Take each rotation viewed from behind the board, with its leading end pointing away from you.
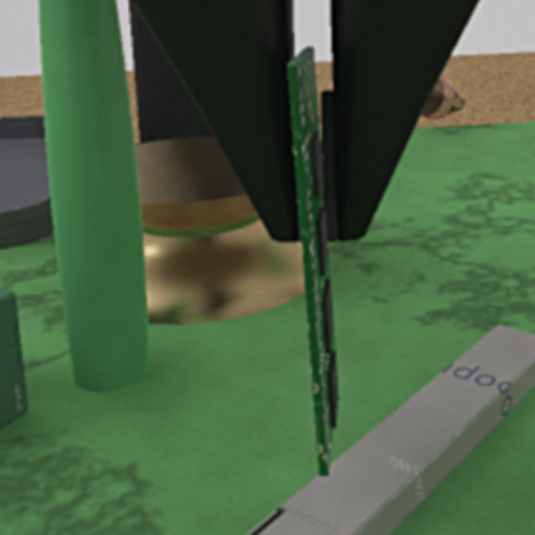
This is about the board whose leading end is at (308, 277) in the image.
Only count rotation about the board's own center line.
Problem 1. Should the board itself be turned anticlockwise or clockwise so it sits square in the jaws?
Anticlockwise
